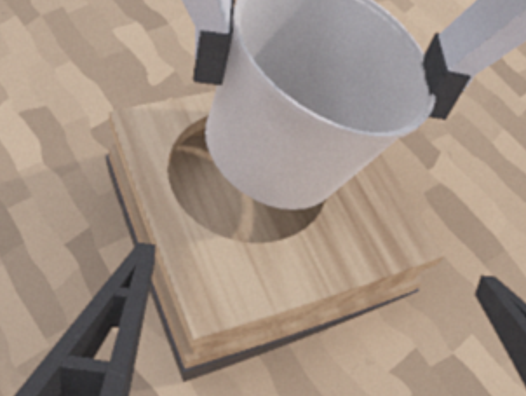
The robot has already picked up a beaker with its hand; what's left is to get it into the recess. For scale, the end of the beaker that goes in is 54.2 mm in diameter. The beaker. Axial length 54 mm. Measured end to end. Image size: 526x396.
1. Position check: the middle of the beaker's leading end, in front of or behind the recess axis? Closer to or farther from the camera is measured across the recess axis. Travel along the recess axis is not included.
behind
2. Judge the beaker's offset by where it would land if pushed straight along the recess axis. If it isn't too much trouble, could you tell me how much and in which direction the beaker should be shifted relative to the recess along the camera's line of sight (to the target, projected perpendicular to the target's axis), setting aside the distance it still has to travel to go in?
6 mm toward the camera
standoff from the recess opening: 11 mm
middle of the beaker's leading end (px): [275, 146]
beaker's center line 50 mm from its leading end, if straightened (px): [307, 47]
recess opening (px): [249, 172]
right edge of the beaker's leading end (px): [339, 175]
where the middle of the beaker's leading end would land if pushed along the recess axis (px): [269, 164]
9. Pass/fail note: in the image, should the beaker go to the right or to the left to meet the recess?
To the left
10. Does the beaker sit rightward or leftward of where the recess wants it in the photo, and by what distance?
Rightward, 7 mm
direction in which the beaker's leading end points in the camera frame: [-0.32, 0.54, 0.78]
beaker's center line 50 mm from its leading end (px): [334, 54]
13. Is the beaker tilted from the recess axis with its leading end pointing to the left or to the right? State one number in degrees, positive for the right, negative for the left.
-10
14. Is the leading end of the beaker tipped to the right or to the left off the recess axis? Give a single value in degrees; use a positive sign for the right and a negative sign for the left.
-10
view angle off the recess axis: 38°
